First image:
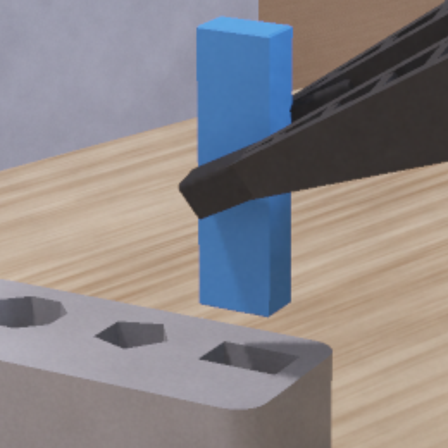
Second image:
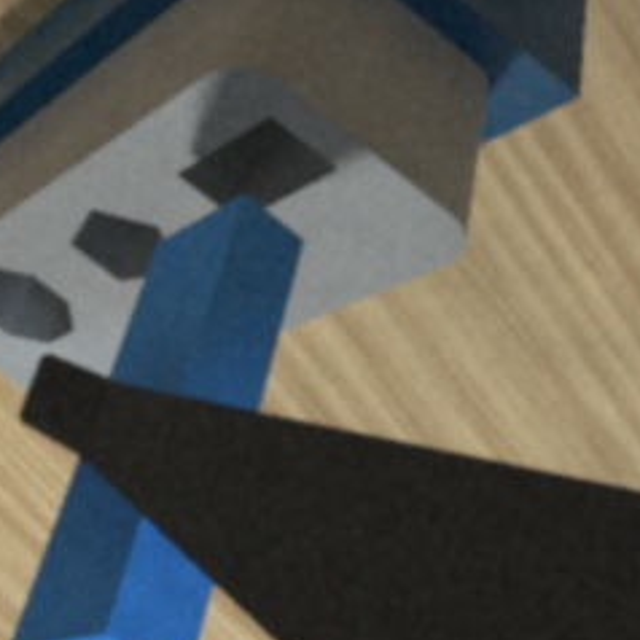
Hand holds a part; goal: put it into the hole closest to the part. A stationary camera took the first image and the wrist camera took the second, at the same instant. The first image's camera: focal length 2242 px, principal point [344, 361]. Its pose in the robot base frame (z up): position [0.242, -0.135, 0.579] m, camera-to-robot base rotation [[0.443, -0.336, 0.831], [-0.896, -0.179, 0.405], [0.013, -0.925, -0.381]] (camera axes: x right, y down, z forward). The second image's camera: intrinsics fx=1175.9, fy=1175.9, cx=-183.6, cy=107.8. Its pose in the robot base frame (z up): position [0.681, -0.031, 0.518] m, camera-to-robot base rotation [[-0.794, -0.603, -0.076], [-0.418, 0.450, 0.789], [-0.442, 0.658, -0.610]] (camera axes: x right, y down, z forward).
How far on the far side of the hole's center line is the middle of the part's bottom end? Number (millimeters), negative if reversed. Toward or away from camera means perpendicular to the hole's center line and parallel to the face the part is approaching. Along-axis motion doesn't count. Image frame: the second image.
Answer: 0.8

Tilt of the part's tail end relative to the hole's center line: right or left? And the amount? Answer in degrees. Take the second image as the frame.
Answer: 0°
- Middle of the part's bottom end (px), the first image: [245, 304]
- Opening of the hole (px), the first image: [249, 357]
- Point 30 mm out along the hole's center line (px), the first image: [248, 220]
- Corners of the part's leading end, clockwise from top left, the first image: [202, 304], [222, 292], [287, 304], [268, 317]
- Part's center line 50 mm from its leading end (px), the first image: [244, 66]
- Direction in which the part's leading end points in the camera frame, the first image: [-0.01, 0.93, 0.38]
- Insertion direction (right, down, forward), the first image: [-0.01, 0.92, 0.38]
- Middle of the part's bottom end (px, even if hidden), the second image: [229, 238]
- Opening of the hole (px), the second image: [253, 172]
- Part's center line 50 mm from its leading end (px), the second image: [114, 597]
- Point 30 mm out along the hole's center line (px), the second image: [198, 350]
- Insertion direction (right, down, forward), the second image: [0.44, -0.66, 0.61]
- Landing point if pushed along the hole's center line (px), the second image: [249, 174]
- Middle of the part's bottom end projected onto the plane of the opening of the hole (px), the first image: [245, 357]
